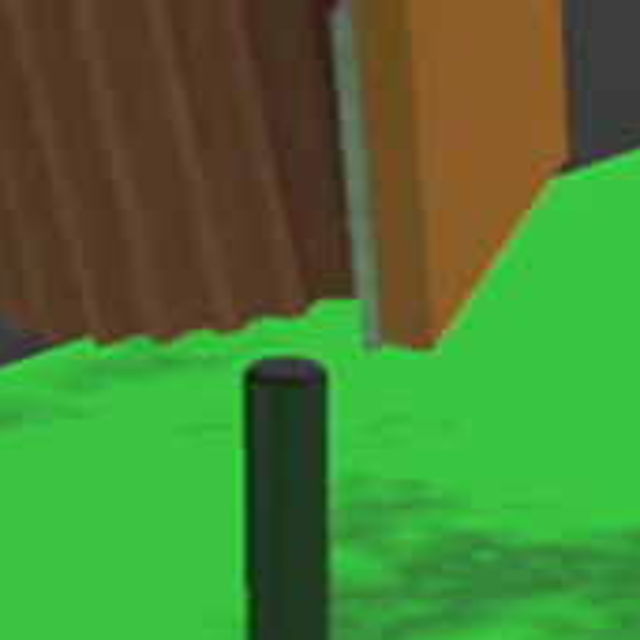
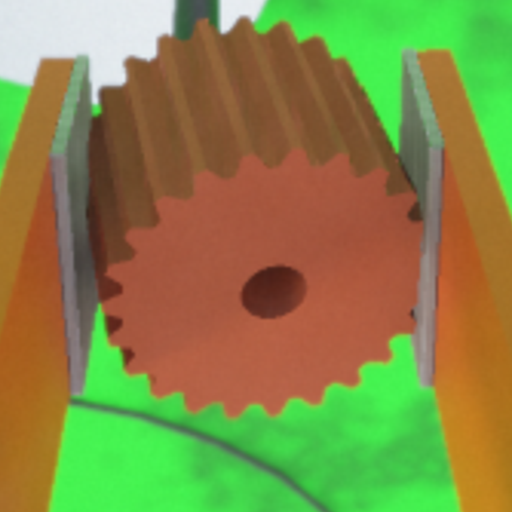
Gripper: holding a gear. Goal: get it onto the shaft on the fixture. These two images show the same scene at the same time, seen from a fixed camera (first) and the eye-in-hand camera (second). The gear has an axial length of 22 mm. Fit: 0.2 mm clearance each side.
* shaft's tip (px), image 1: [285, 365]
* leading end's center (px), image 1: [232, 257]
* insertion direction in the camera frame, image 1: [-0.03, 0.90, 0.44]
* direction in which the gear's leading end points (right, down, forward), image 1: [0.17, 0.86, 0.47]
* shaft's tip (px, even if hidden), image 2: [195, 108]
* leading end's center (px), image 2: [226, 146]
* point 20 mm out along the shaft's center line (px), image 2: [193, 248]
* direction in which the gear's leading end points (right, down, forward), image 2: [-0.20, -0.52, 0.83]
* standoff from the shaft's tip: 6.6 mm
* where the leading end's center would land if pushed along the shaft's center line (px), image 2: [226, 103]
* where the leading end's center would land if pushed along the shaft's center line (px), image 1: [234, 362]
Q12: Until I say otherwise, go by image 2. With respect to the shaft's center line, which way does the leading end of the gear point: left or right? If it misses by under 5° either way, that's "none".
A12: left
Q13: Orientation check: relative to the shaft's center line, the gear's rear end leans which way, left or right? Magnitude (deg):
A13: right, 10°
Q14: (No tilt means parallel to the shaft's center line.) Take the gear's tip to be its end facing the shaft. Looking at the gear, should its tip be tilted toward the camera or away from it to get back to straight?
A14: toward
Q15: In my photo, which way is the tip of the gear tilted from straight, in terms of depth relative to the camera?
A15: Away from the camera
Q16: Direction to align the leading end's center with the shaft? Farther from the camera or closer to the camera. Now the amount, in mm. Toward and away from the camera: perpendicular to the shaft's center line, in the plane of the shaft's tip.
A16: farther, 0.7 mm
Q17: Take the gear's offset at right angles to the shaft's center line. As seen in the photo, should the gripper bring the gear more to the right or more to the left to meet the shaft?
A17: It should bring it more to the left.
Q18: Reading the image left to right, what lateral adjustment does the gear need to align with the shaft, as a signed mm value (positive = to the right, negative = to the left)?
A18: -3.2 mm
